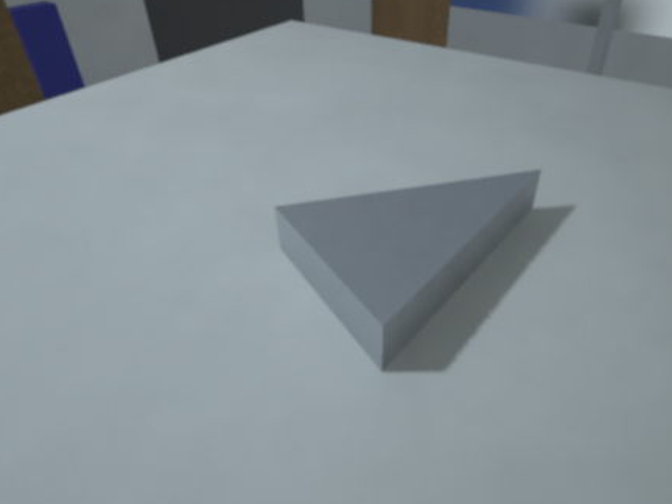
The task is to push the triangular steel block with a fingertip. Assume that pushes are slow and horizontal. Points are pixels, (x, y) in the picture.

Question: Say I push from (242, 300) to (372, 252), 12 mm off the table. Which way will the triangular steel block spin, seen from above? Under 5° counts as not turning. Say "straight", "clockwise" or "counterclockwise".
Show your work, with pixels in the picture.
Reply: In the picture, it goes mostly right.
The center of mass is at (407, 244). Projected to the push's height, it's at (407, 236).
The push's line passes through the center of mass.
Pushing right, through the center of mass, slides it with almost no turn.
Answer: straight
